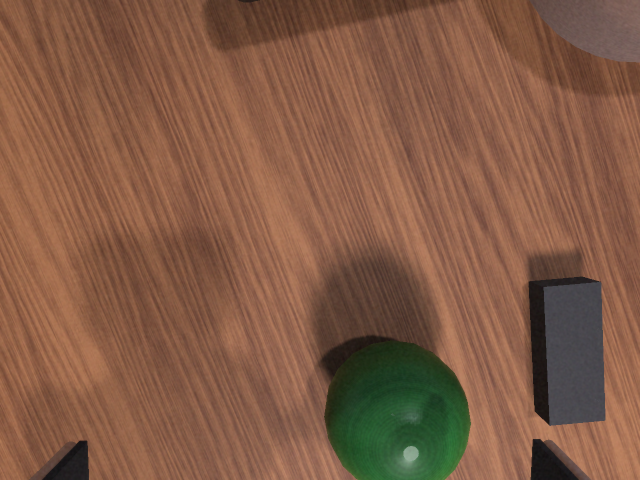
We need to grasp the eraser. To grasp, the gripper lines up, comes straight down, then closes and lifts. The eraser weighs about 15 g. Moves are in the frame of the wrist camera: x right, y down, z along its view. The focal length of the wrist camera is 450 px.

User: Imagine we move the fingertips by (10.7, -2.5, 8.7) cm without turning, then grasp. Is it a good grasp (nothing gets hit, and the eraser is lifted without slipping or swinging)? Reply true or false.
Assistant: true

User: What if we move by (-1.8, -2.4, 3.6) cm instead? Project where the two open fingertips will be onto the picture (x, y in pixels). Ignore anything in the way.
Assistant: (89, 331) and (419, 331)

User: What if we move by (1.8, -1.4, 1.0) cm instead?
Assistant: (180, 390) and (582, 389)
